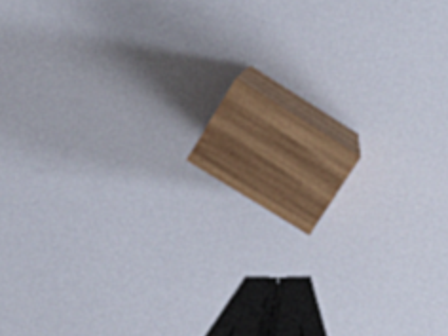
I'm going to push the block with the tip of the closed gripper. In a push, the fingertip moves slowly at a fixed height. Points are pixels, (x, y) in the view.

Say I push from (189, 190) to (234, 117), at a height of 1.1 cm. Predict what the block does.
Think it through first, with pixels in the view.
In the view, it goes mostly up.
The center of mass is at (278, 146). Projected to the push's height, it's at (280, 140).
The push's line passes left of the center of mass.
Pushing up, left of the center of mass, turns it clockwise.
Answer: It slides, and turns clockwise by about 35° (seen from above).
